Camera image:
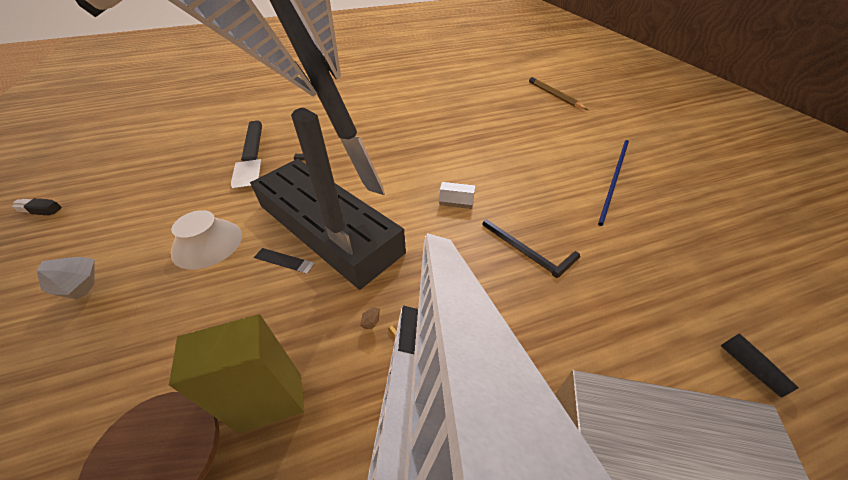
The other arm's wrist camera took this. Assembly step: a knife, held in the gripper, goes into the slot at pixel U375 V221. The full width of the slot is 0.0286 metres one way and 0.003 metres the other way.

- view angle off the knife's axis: 66°

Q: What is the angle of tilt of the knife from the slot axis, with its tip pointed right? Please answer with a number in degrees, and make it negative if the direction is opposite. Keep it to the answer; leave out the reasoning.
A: 16
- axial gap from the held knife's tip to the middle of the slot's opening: 25.1 mm

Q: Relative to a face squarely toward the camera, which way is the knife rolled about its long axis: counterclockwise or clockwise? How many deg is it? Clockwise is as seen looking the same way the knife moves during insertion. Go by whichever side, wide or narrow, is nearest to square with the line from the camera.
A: 24° counterclockwise

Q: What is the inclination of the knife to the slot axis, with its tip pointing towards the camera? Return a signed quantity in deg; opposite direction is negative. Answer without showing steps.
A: 13

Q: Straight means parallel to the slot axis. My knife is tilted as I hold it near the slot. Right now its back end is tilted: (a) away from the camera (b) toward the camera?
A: a
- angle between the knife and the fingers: 52°
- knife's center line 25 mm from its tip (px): (362, 164)
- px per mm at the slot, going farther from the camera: 0.8

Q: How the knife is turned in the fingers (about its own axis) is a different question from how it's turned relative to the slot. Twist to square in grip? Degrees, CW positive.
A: +21°

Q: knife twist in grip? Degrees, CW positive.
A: -21°
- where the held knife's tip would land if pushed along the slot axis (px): (379, 216)

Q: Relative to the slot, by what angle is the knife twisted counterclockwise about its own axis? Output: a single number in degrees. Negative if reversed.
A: -3

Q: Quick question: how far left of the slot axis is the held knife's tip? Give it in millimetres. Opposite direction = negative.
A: -4.4

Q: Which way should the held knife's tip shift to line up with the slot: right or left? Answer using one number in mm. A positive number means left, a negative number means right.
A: 4.4
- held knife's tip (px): (376, 192)

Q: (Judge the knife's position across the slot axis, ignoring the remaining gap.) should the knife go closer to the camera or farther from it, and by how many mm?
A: closer to the camera, 5.4 mm

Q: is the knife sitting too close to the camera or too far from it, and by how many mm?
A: too far from the camera, 5.4 mm
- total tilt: 21°
